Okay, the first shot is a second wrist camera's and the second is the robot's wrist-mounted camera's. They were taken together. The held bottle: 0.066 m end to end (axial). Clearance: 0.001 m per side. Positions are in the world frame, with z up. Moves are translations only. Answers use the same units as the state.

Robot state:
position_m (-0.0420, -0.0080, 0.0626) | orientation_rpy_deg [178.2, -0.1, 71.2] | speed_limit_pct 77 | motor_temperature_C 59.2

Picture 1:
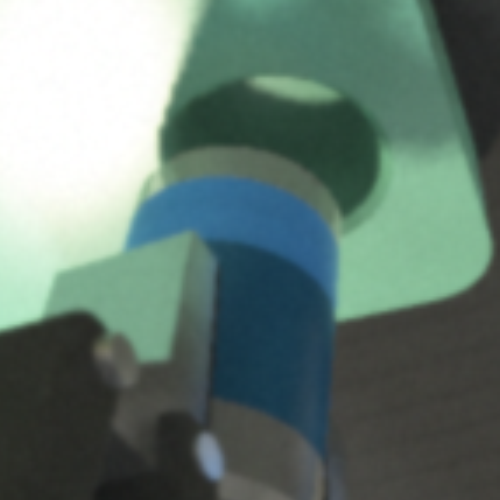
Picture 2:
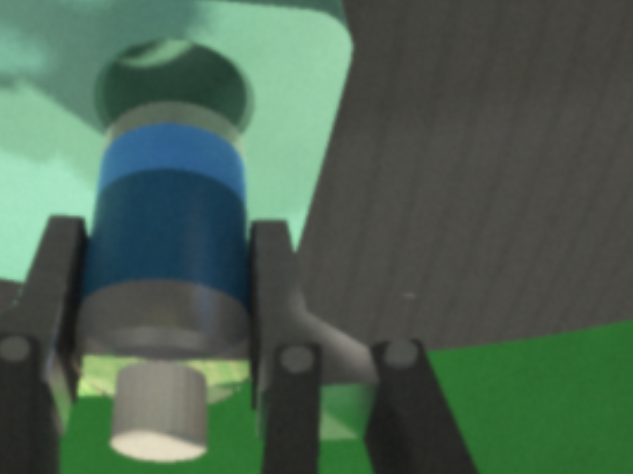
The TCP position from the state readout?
(-0.0420, -0.0080, 0.0626)
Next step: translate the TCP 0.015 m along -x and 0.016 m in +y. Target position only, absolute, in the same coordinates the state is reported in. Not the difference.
(-0.0570, 0.0080, 0.0626)
